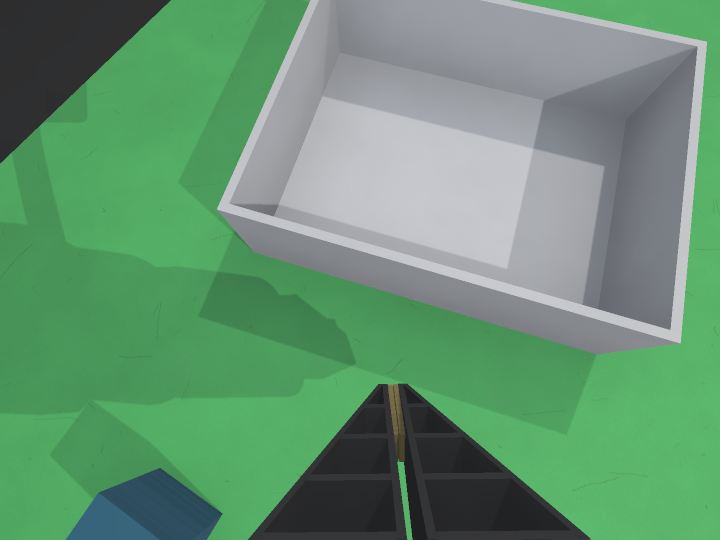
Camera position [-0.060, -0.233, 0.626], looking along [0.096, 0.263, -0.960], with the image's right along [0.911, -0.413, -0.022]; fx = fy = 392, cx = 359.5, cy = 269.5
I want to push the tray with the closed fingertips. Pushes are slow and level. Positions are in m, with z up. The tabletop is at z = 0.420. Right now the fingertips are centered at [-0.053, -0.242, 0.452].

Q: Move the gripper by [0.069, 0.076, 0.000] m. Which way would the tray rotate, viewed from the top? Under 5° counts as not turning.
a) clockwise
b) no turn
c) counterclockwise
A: b

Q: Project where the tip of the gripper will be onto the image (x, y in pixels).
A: [452, 187]
